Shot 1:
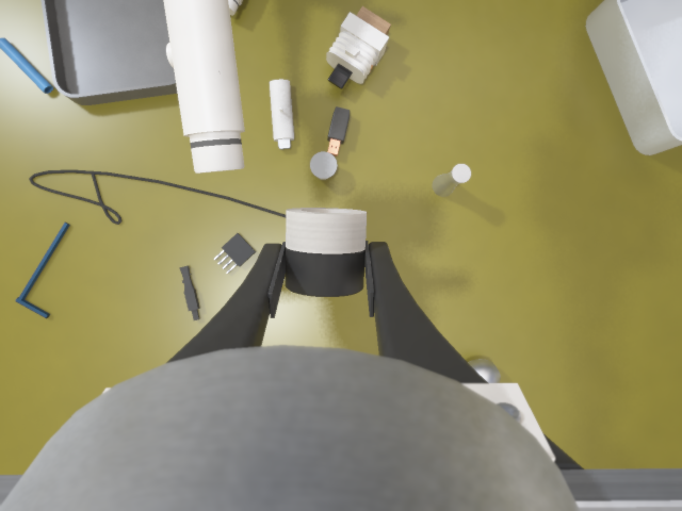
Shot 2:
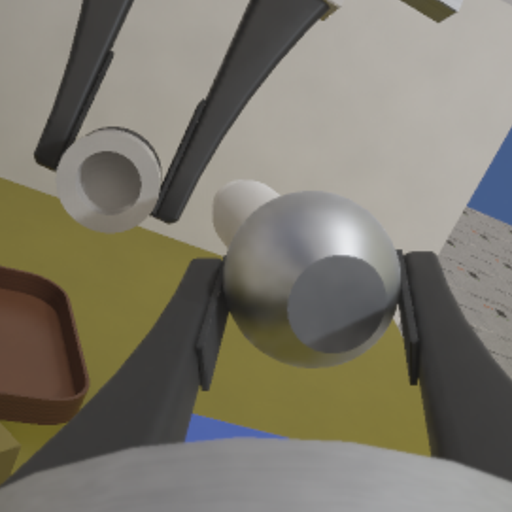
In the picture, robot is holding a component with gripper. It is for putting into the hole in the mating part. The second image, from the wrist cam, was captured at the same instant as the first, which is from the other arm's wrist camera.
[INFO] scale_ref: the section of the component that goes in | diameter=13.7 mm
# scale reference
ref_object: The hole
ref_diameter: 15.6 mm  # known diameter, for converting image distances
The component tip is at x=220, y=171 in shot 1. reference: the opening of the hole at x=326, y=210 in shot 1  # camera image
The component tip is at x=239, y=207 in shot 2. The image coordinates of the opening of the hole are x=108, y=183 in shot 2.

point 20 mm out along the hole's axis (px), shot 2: x=101, y=194
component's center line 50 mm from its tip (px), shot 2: x=290, y=258
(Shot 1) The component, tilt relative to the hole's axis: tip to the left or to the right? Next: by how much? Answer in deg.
right, 7 degrees
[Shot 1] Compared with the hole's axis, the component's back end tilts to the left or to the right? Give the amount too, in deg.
left, 7 degrees
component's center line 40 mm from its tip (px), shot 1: x=198, y=17
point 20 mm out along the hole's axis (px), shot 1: x=328, y=143
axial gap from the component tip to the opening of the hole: 10.9 mm
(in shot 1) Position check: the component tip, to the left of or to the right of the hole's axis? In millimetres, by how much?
left, 30.8 mm
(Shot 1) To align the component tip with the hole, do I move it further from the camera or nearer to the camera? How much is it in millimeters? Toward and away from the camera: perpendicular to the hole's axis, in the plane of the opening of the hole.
further, 5.5 mm
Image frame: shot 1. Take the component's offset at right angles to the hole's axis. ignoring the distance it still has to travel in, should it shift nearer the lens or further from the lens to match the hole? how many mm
further from the lens, 5.5 mm
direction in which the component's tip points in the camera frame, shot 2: [-0.29, -0.29, 0.91]
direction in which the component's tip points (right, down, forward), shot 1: [0.09, 0.98, 0.19]
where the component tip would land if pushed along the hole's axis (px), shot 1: x=220, y=209
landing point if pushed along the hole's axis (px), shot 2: x=236, y=201
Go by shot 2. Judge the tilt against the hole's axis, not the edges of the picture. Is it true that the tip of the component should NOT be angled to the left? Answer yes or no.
yes
